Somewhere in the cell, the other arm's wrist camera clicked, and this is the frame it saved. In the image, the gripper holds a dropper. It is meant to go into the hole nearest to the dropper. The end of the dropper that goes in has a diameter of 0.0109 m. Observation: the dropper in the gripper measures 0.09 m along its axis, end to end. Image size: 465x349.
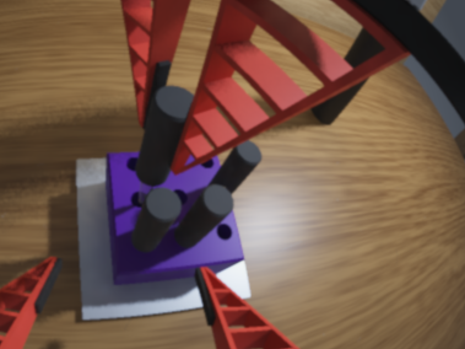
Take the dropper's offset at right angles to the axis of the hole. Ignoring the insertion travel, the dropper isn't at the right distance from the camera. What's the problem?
It's too close to the camera.
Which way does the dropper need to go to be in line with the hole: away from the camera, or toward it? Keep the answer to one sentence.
It needs to go away from the camera.
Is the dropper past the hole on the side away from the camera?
No
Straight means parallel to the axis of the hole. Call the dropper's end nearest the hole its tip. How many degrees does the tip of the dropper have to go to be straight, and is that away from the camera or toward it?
3.4°, toward the camera
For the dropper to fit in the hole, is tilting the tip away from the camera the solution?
No
